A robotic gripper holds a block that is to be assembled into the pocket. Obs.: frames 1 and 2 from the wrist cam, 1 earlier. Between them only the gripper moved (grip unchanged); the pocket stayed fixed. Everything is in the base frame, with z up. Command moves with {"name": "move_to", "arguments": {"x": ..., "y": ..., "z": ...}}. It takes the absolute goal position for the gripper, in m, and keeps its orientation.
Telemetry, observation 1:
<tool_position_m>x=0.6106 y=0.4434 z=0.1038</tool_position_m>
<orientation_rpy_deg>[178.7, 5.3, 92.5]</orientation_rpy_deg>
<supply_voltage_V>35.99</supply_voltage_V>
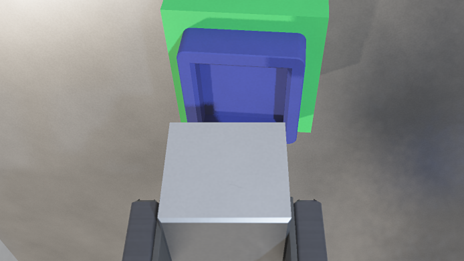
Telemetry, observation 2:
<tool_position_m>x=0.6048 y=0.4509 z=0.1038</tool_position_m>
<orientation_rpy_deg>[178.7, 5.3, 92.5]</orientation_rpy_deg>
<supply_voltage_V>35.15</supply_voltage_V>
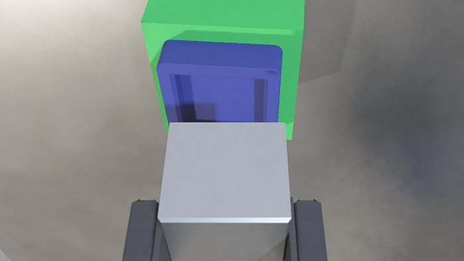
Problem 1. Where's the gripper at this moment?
x=0.6048 y=0.4509 z=0.1038
